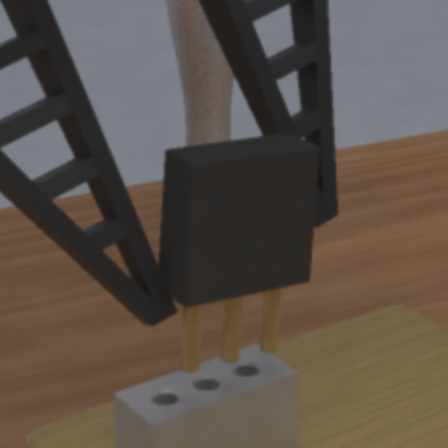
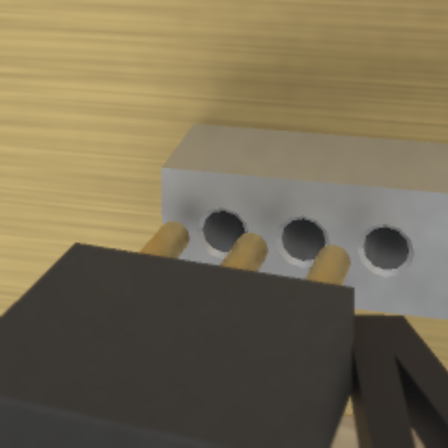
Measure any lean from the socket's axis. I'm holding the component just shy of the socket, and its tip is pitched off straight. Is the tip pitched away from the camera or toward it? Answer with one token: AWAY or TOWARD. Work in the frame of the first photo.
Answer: TOWARD
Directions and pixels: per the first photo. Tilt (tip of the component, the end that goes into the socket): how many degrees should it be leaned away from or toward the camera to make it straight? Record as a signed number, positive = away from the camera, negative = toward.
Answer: 4°
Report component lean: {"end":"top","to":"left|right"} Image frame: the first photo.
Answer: {"end":"top","to":"right"}
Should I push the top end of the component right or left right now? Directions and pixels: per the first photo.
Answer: Left
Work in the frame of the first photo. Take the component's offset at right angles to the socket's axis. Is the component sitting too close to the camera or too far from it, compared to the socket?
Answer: Too far
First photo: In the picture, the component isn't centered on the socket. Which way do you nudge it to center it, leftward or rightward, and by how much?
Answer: Leftward, 3.9 mm
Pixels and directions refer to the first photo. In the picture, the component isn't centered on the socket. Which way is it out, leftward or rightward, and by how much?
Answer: Rightward, 3.9 mm
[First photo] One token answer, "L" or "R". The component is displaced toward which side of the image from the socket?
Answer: R
